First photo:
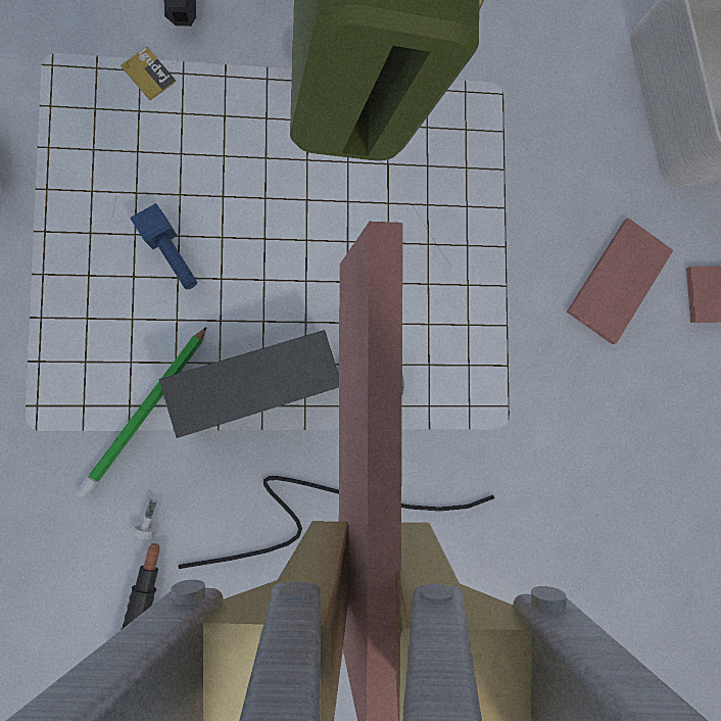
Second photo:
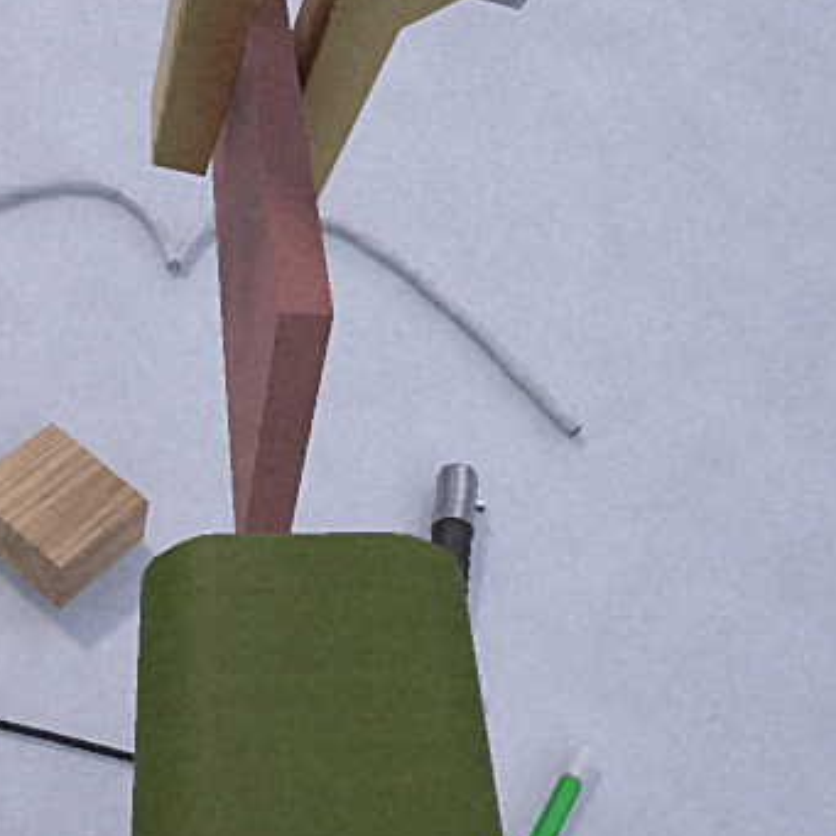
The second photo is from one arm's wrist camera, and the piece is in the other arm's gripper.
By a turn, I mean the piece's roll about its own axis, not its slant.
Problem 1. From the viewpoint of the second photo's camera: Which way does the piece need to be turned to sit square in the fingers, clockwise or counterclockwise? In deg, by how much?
clockwise, 10°
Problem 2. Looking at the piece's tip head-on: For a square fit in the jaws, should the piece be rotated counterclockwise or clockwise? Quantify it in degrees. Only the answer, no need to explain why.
clockwise, 10°
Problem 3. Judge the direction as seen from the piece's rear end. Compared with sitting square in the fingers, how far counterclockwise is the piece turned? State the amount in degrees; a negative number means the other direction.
-10
